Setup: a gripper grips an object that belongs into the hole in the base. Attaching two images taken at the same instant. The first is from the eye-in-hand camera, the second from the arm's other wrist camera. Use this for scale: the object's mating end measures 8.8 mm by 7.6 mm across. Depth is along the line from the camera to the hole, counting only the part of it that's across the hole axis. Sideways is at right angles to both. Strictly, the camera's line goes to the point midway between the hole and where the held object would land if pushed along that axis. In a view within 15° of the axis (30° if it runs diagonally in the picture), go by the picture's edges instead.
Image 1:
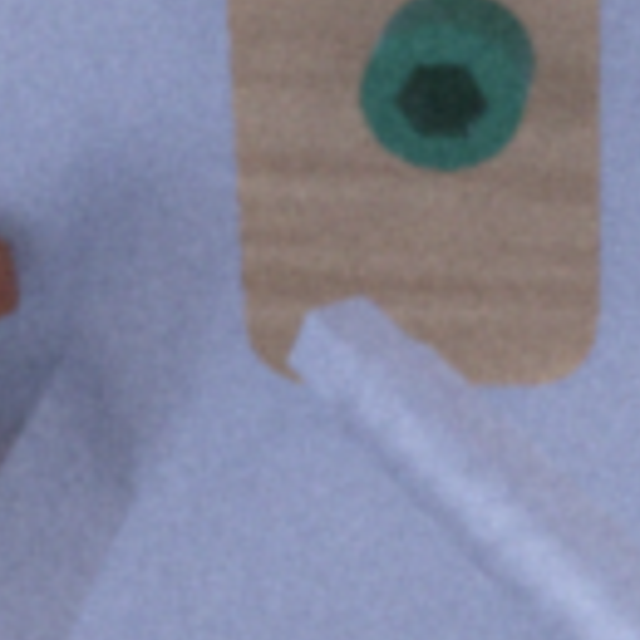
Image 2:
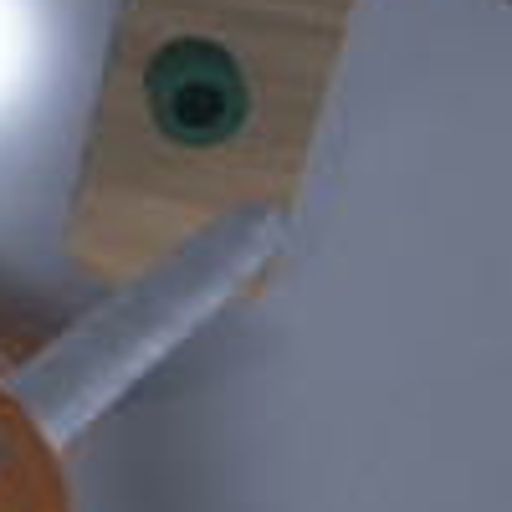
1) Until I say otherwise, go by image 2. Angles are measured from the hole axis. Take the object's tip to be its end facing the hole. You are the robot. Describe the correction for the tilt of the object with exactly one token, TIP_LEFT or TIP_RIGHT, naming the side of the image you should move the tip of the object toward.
TIP_LEFT
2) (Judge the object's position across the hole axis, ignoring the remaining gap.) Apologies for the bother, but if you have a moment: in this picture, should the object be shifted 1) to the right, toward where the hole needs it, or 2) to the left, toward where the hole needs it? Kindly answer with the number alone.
2
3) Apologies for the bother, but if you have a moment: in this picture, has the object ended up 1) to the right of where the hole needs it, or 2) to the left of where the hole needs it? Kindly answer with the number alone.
1
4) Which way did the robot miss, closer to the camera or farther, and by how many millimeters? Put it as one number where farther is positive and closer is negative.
-1.2 mm
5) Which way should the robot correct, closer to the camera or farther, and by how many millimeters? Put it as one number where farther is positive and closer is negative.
+1.2 mm
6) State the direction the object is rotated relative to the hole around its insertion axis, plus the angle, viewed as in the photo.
counterclockwise, 5°
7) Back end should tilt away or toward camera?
away
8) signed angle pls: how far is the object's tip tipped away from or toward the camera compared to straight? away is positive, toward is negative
+14°
